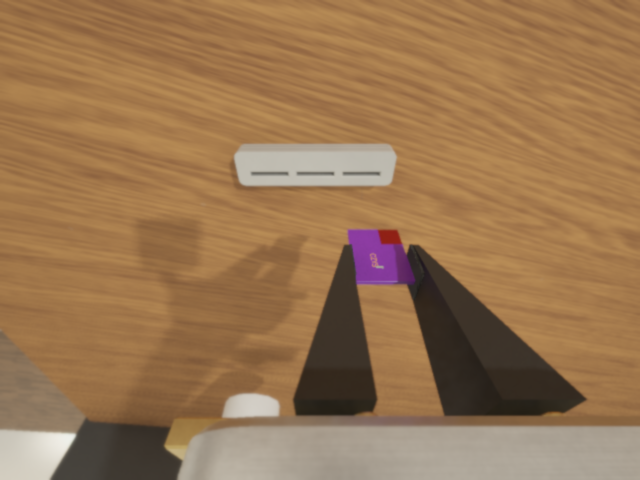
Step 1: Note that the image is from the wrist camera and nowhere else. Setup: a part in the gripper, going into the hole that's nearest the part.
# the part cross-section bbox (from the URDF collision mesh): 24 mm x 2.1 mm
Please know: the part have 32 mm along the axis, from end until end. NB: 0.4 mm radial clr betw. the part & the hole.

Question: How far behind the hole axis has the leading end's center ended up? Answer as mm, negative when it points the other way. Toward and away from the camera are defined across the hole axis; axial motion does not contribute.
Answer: 0.7

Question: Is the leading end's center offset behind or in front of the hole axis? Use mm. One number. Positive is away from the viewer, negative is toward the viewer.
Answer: 0.7

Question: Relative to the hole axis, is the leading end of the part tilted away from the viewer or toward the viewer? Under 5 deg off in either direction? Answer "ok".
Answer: ok
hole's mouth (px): (361, 174)
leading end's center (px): (372, 230)
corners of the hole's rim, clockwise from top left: (342, 172), (380, 172), (379, 176), (342, 176)
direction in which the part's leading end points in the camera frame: [0.00, -0.67, 0.74]
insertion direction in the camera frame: [0.00, -0.65, 0.76]
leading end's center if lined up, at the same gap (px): (376, 228)
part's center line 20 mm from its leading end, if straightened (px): (379, 259)
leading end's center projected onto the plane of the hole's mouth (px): (358, 176)
